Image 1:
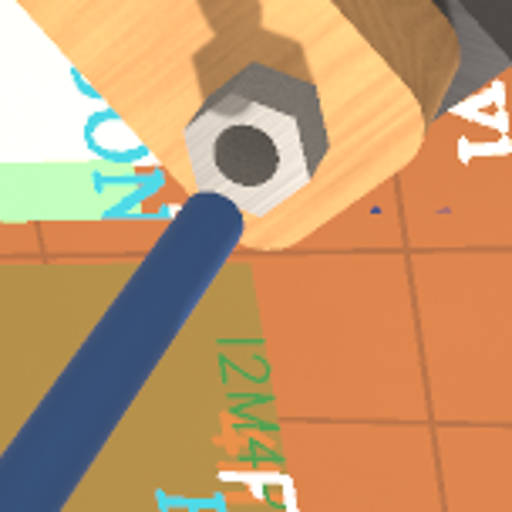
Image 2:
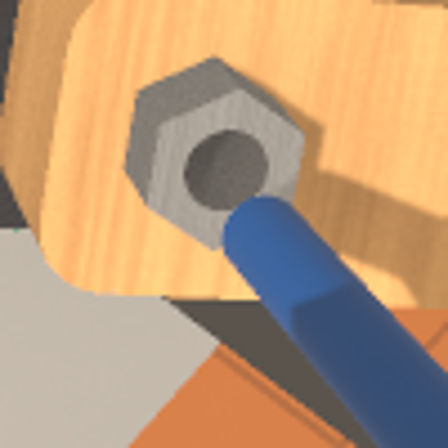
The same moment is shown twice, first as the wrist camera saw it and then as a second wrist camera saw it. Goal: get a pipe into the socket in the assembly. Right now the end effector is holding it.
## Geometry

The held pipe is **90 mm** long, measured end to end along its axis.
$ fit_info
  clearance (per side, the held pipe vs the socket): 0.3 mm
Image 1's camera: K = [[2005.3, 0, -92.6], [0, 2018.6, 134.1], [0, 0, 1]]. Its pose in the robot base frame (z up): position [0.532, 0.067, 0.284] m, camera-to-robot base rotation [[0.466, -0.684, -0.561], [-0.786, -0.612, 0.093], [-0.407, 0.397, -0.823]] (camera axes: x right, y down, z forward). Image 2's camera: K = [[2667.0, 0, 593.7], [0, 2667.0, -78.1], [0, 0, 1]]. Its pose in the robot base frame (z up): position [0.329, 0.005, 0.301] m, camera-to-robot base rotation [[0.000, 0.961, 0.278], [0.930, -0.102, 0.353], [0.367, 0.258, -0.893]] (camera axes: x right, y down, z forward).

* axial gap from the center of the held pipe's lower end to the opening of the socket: 16.0 mm
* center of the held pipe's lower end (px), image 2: (262, 235)
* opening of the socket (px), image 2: (226, 170)
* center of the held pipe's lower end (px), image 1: (212, 220)
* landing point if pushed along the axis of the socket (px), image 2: (217, 171)
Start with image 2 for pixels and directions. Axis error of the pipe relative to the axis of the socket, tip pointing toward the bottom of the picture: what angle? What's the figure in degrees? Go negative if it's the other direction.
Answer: 3.3
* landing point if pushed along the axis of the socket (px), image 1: (251, 160)
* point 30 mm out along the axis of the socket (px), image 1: (167, 274)
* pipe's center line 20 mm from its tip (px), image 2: (329, 313)
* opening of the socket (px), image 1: (245, 155)
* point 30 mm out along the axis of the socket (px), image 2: (317, 297)
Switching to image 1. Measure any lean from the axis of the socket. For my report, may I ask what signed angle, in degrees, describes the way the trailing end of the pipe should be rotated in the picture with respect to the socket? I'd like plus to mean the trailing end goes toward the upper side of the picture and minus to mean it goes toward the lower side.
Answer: +2.5°
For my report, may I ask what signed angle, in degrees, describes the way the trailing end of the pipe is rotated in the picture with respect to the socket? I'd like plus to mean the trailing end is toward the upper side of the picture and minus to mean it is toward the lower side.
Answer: -2.5°
